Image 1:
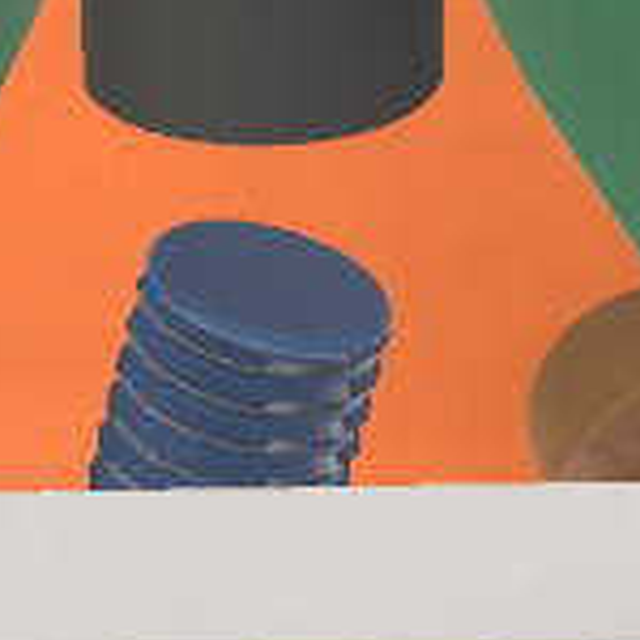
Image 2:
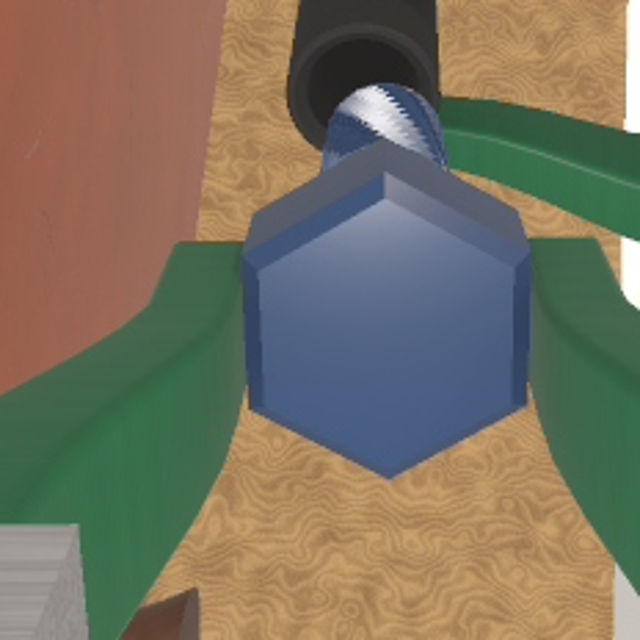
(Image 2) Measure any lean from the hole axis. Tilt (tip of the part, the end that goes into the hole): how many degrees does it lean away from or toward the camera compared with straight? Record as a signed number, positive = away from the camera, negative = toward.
14.7°

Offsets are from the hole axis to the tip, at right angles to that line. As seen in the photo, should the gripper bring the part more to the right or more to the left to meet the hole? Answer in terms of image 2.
It should bring it more to the left.

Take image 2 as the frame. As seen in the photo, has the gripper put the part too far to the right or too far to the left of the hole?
It has put it too far to the right.
